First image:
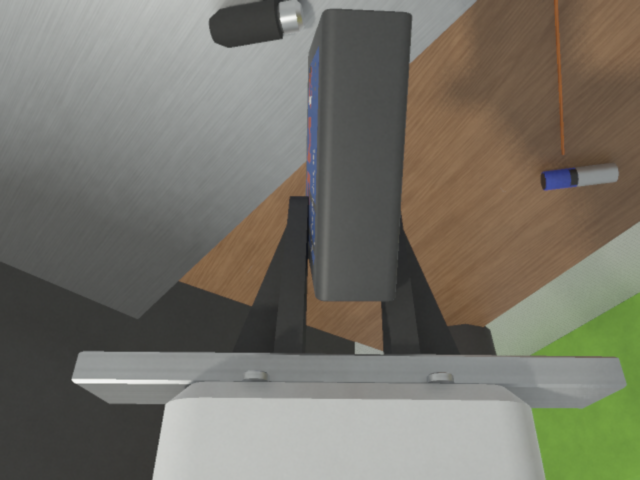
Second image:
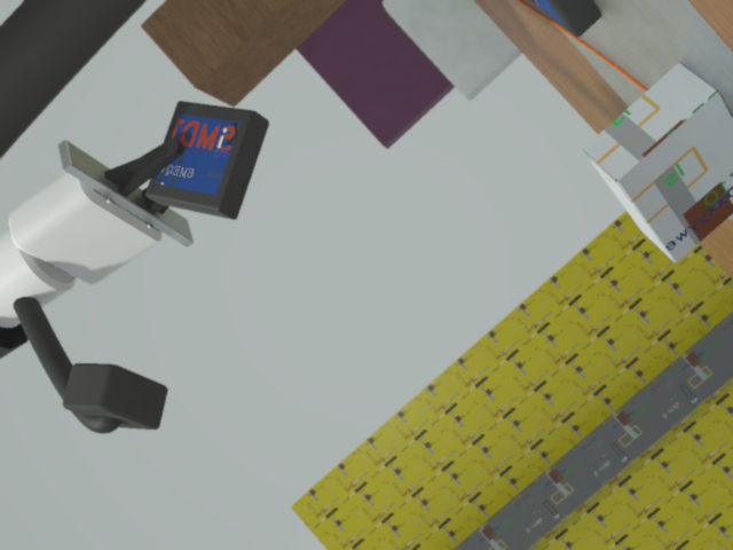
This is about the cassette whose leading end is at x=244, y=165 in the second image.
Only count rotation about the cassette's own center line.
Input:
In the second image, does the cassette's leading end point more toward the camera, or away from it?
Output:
Toward

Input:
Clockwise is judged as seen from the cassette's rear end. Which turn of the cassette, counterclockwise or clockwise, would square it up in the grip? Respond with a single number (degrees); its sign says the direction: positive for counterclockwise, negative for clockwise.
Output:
5
